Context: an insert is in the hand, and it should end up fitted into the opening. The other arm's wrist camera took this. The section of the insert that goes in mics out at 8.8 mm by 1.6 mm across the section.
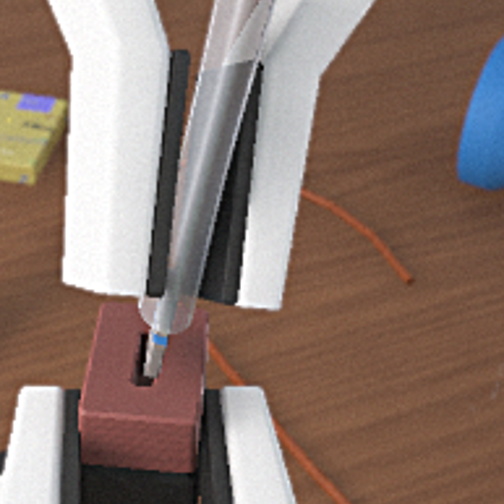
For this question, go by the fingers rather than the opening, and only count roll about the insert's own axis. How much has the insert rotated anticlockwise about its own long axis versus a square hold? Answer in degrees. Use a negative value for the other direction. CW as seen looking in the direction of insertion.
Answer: -18.1
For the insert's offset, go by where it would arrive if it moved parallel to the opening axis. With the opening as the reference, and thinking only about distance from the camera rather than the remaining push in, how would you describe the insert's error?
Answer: Closer to the camera than the target
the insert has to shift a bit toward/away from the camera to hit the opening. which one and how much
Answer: away, 3 mm
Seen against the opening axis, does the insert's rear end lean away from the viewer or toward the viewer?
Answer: away
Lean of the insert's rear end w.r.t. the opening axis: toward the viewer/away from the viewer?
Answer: away
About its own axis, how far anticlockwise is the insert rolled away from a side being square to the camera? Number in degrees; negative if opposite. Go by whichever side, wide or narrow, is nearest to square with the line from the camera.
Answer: 3.9
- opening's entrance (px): [146, 357]
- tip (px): [152, 359]
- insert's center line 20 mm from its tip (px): [195, 195]
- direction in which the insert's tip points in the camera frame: [-0.21, 0.93, 0.31]
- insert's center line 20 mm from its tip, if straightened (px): [155, 209]
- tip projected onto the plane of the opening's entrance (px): [152, 372]
